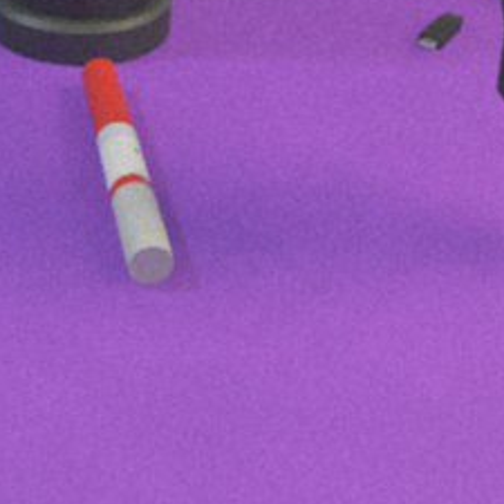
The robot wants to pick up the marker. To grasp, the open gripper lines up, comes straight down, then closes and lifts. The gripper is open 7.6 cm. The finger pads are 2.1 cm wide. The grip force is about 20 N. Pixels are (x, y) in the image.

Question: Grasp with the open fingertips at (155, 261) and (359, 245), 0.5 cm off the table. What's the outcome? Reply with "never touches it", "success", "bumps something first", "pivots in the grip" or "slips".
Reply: bumps something first
